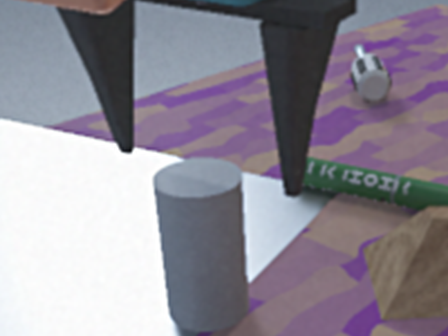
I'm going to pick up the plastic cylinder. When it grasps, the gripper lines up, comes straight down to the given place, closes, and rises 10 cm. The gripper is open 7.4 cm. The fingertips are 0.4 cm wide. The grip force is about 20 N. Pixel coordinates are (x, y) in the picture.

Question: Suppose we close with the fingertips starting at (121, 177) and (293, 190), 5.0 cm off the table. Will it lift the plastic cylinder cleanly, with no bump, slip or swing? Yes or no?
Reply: No
